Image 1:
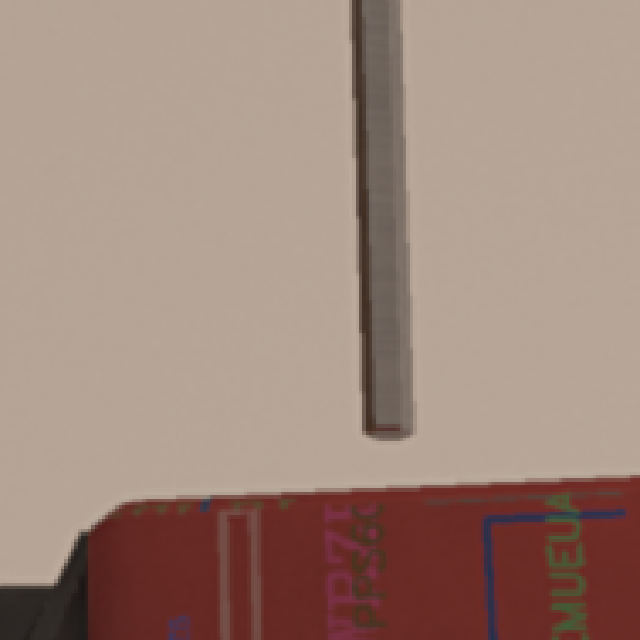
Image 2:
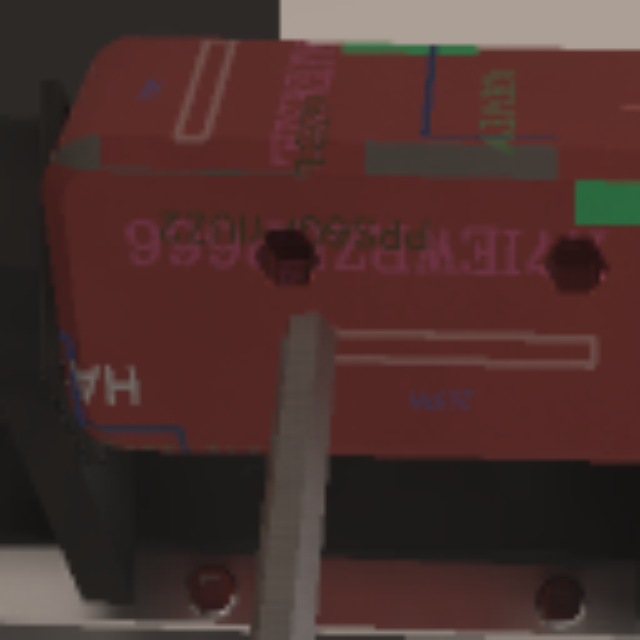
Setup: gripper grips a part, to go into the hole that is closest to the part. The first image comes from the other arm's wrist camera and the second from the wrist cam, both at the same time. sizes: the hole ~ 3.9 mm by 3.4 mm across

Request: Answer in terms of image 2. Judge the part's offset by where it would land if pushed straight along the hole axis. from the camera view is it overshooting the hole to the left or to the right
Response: to the right
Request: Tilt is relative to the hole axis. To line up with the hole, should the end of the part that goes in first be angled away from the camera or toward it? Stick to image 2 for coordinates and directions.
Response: away
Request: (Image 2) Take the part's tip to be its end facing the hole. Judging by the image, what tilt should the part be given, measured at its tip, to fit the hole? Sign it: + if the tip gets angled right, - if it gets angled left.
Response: 2°
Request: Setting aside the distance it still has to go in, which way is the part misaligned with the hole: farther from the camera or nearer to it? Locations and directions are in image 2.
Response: Farther
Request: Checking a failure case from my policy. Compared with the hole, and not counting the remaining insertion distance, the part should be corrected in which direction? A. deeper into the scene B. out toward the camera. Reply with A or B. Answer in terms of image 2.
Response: B
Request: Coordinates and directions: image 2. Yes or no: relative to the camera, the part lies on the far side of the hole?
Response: Yes
